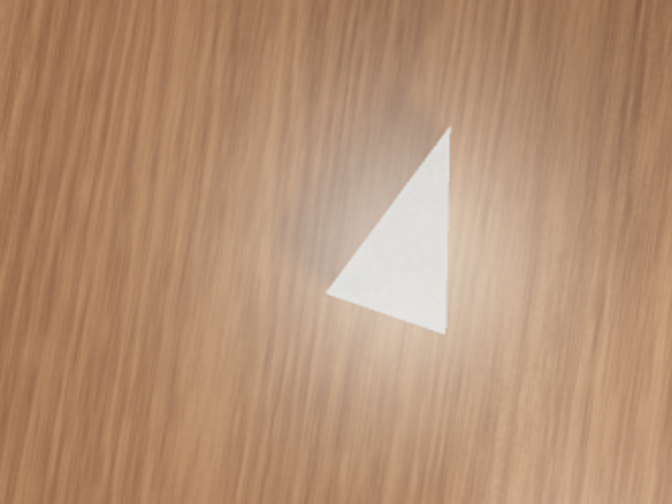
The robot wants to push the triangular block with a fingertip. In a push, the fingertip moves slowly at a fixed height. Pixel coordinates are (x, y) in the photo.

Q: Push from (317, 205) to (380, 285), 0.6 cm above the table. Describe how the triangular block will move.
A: It slides, and turns counterclockwise by about 35° (seen from above).
